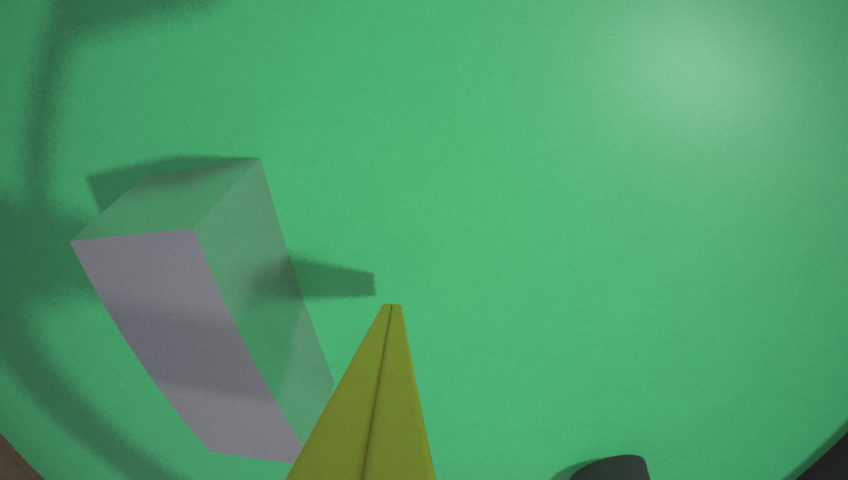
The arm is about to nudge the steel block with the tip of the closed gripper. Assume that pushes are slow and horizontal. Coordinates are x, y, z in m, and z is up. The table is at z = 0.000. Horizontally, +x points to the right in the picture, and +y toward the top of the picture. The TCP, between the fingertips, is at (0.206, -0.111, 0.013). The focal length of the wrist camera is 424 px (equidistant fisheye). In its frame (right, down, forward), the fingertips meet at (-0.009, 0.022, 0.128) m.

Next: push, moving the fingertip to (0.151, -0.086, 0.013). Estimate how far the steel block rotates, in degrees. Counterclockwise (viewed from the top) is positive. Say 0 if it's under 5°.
27

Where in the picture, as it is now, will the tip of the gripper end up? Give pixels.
(208, 241)

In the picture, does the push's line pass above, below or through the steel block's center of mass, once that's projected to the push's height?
Above it

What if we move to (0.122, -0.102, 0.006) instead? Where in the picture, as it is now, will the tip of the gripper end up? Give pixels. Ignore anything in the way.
(164, 266)

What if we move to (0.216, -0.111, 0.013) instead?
(424, 314)

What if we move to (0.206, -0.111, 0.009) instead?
(394, 303)
